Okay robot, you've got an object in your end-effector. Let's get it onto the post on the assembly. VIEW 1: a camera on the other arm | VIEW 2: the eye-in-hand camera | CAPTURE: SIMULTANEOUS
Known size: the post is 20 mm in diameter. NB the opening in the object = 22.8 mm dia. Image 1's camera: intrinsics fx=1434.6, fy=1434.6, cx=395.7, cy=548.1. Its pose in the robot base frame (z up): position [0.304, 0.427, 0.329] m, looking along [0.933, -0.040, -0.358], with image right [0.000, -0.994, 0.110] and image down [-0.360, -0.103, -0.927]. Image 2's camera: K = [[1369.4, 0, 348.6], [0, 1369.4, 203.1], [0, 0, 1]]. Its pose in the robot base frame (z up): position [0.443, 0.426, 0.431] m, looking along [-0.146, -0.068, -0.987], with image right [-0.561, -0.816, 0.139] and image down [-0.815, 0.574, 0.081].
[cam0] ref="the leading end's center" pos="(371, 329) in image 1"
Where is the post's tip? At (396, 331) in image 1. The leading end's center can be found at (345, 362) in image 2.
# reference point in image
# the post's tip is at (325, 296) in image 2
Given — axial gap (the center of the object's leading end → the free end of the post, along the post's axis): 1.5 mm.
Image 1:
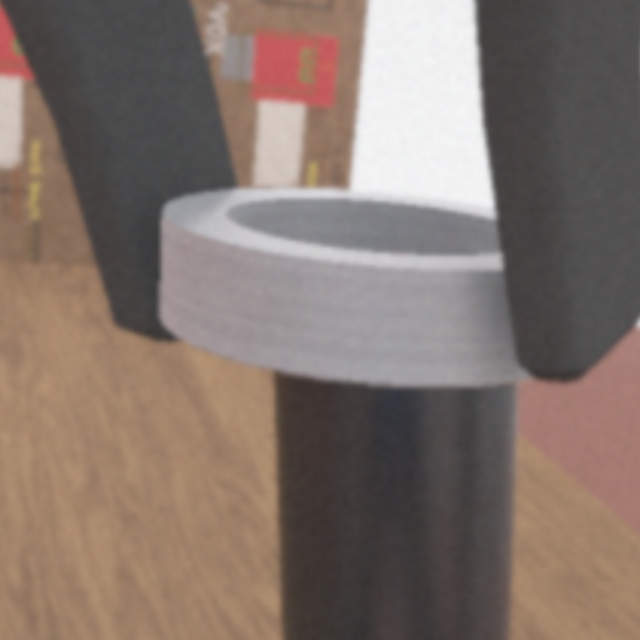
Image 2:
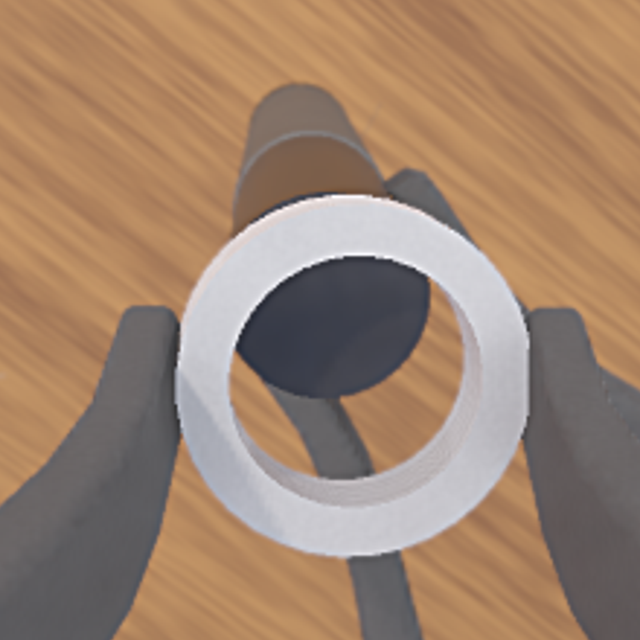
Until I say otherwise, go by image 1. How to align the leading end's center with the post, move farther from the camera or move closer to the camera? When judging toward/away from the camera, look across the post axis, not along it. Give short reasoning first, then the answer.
Image 1: leading end at (371, 329), post at (396, 331)
Image 2: leading end at (345, 362), post at (325, 296)
Let g be the gap along the axis, d the offset away from image 1's camera, and s the offset to the right in image 1
s ≈ -1.9 mm
In image 1 it looks 0.1 mm out along the axis: 0.98 g + 0.22 d = 0.1
In image 2 it looks 6.4 mm out along the axis: 0.22 g - 0.88 d - 0.43 s = 6.4
Solving: g = 1.4 mm, d = -6.0 mm
Answer: Farther
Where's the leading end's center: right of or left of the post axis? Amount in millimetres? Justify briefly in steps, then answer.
Leading end at (371, 329), post at (396, 331)
Gap along the axis ≈ 1.5 mm
Pushed straight on, it lands at (371, 348)
Its miss has a component of 24.3 px left
Scale that way ≈ 12.74 px/mm
Offset = 24.3 / 12.74 = 1.9 mm
Answer: Left, 1.9 mm
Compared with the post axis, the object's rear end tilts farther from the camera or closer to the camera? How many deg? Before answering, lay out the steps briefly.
If it were straight, the object would be seen about 77° from end-on
It's seen about 77° from end-on
Its rear end leans 77 - 77 = 0°
Answer: 0°
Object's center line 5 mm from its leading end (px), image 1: (377, 263)
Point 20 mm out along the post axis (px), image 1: (396, 69)
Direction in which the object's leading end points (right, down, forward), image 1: [-0.09, 0.92, 0.38]
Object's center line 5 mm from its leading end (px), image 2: (352, 375)
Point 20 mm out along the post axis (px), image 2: (334, 350)
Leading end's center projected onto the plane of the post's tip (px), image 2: (345, 358)
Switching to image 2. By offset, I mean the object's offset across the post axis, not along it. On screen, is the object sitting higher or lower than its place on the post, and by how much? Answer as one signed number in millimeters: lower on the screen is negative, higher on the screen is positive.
-6.0 mm
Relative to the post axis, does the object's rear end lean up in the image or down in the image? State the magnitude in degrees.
Up, 2°
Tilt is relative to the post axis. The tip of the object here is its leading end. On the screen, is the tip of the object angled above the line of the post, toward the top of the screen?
No
